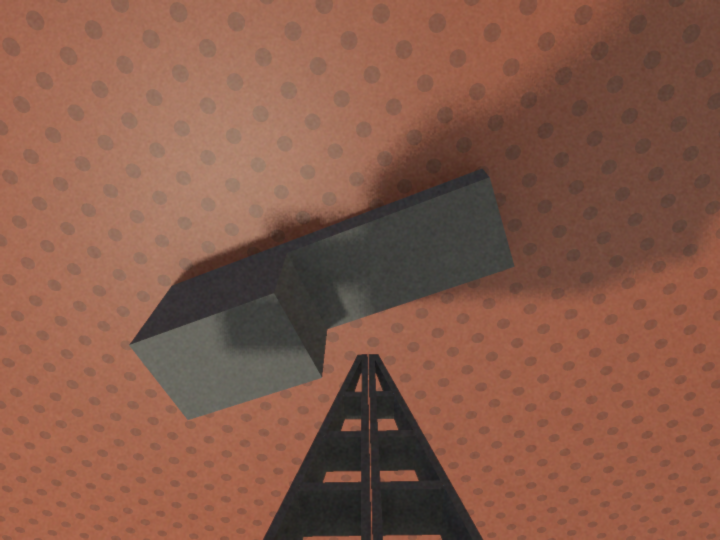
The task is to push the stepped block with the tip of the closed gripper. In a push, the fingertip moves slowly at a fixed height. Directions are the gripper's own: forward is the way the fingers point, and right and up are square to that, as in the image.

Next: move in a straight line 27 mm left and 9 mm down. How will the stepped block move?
It slides along with almost no turn.

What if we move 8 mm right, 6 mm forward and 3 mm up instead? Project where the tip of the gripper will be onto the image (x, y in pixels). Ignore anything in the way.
(390, 341)
